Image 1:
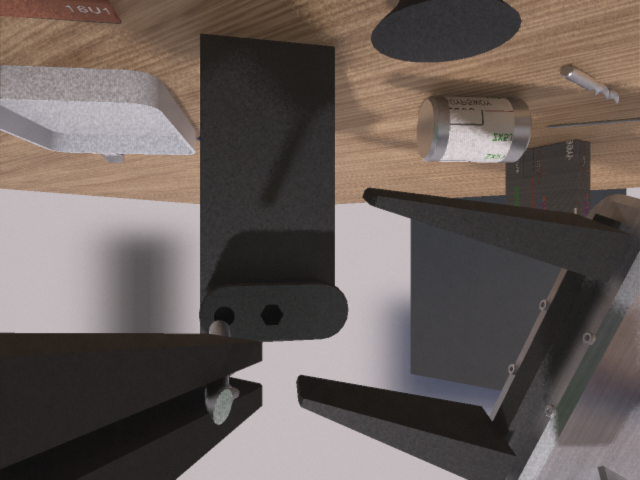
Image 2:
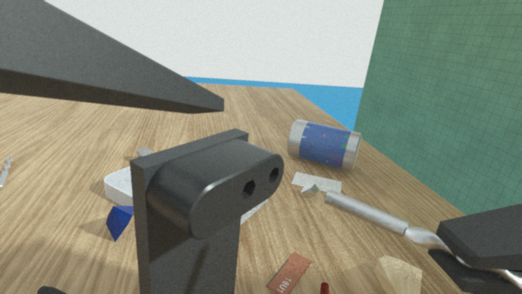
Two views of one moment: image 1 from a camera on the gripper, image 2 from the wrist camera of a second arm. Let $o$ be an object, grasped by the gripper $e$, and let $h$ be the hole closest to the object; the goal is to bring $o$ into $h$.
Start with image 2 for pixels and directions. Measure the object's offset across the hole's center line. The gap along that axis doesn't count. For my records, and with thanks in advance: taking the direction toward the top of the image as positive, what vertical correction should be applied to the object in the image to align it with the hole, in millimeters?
-1.0 mm

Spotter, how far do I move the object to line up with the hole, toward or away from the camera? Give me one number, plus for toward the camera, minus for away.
+1.7 mm

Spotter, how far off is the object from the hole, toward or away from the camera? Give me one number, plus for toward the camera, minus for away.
-1.7 mm
